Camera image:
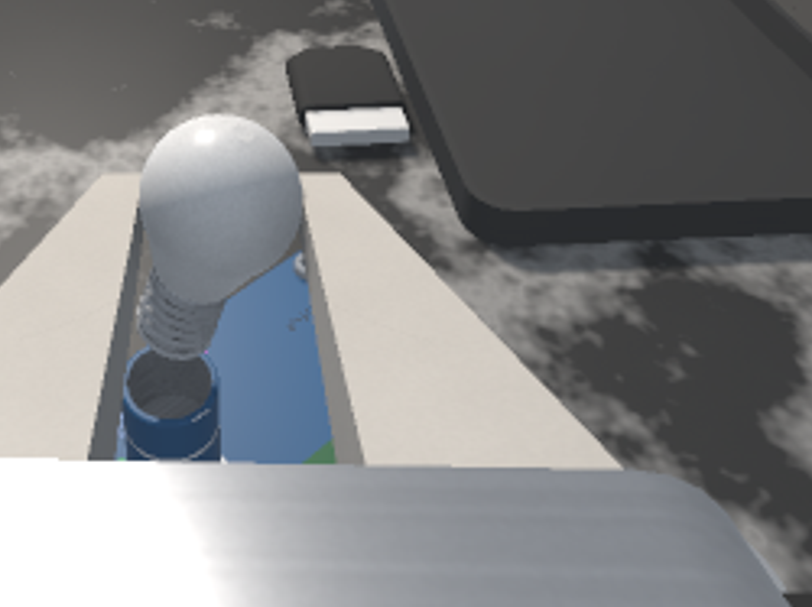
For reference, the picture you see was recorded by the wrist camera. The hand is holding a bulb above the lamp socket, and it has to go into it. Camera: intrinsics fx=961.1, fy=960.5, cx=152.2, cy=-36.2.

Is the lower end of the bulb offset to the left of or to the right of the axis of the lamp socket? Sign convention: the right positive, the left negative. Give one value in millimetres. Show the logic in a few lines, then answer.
Lower end at [172, 328], lamp socket at [169, 380]
Gap along the axis ≈ 10.4 mm
Pushed straight in, it lands at [175, 368]
Its miss has a component of 6.4 px to the right
Scale that way ≈ 5.65 px/mm
Offset = 6.4 / 5.65 = 1.1 mm
So: 1.1
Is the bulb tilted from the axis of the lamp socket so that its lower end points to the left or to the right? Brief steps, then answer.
Lower end at [172, 328]
30 mm back along its center line: [220, 197]
If it were straight, that would be at [165, 198]
The difference has a component of 54.9 px to the right
At about 6.32 px/mm, that's 54.9 / 6.32 = 8.7 mm
Its top leans asin(8.7 / 30) = 17° that way, so its lower end points to the left
So: left
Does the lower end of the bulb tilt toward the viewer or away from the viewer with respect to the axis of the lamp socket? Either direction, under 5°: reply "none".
none
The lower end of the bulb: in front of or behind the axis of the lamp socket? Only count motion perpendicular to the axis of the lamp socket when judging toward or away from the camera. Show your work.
Lower end at [172, 328], lamp socket at [169, 380]
Gap along the axis ≈ 10.4 mm
Pushed straight in, it lands at [175, 368]
Its miss has a component of 12.1 px away from the viewer
Scale that way ≈ 4.88 px/mm
Offset = 12.1 / 4.88 = 2.5 mm
So: behind
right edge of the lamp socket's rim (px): [211, 378]
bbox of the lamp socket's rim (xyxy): [127, 345, 211, 419]
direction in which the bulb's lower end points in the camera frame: [-0.24, 0.86, 0.44]
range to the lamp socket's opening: 18.4 cm
